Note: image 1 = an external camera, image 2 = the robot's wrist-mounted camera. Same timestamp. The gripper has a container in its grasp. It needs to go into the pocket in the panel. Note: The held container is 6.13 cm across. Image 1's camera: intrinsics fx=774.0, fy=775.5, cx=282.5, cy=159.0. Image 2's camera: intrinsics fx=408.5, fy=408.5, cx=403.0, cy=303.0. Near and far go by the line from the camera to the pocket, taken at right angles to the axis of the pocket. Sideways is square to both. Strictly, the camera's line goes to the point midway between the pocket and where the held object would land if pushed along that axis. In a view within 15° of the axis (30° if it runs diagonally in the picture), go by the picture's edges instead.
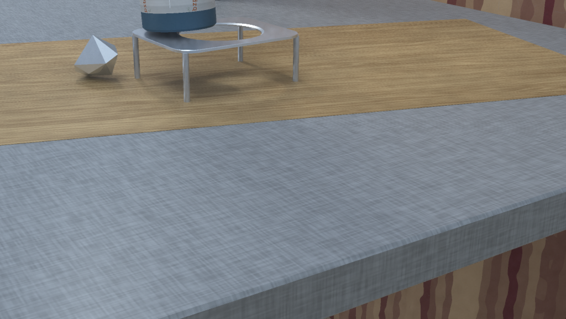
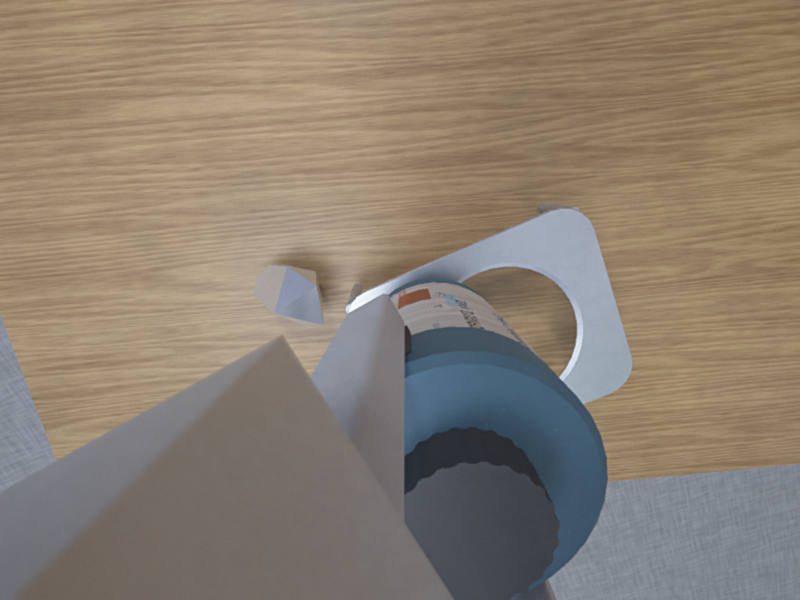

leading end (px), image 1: (179, 27)
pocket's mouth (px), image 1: (220, 31)
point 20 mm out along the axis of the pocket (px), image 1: (220, 7)
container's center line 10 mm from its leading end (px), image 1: (178, 14)
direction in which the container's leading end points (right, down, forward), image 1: [0.05, 0.95, 0.30]
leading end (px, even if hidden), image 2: (432, 344)
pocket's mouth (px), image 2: (504, 340)
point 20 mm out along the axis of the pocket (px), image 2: (517, 358)
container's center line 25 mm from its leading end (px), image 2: (437, 364)
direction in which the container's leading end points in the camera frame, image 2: [0.00, -0.21, 0.98]
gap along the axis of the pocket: 4.6 mm
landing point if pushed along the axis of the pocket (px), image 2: (431, 340)
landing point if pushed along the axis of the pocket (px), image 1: (180, 32)

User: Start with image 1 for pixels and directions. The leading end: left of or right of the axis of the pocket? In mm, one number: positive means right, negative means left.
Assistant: -33.8

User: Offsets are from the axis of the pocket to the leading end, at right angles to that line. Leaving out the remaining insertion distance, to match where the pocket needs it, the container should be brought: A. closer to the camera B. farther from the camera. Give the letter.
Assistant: B

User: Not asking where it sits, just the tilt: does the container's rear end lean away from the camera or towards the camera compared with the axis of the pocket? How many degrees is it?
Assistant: 4° away

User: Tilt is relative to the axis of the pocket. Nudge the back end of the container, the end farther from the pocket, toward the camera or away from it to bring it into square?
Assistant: Toward the camera

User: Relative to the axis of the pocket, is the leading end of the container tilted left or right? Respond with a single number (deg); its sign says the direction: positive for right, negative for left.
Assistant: 3

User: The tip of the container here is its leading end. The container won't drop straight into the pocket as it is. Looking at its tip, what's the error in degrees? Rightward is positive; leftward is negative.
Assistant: +3°

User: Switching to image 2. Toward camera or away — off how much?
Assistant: 16.2 mm toward the camera.

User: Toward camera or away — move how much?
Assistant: 16.2 mm away from the camera.
